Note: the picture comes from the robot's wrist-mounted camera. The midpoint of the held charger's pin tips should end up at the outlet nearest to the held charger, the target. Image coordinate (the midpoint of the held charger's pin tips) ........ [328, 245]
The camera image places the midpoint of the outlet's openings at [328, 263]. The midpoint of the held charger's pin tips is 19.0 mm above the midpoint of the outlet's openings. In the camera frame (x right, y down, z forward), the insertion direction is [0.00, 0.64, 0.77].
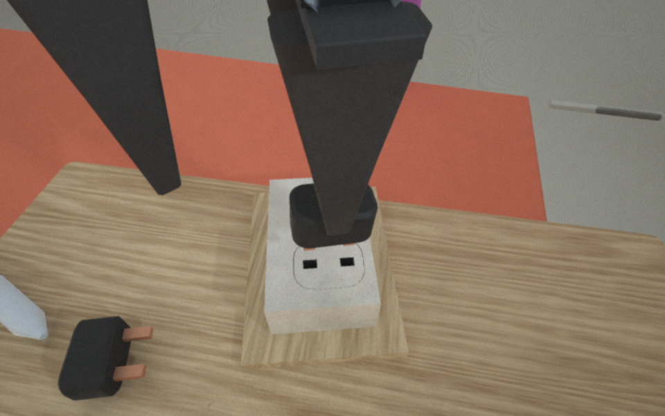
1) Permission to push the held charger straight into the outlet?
Not yet. Tilt the held charger's top 4° left, pivoting on its lower end. Roll it 7° clockwise, as seen from its top. Then push it straight in.
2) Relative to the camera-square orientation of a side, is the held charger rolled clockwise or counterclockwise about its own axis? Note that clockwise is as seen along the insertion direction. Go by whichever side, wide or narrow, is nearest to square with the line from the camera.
counterclockwise
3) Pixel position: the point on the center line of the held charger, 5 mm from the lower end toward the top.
[329, 240]
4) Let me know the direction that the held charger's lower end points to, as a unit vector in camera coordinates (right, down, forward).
[-0.07, 0.64, 0.76]
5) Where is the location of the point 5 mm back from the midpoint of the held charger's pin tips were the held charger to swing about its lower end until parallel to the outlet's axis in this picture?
[328, 240]
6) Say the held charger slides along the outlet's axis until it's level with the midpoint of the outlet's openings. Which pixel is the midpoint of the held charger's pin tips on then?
[328, 263]
